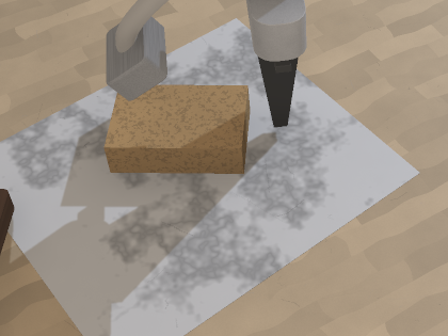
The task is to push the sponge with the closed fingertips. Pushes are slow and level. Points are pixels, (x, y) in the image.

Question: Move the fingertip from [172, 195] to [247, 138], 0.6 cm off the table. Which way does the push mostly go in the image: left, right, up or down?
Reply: right

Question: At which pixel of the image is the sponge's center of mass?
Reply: [180, 128]

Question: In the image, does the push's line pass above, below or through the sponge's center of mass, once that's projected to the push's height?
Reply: Below it

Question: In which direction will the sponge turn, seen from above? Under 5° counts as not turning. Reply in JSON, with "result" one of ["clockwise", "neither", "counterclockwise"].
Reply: {"result": "counterclockwise"}
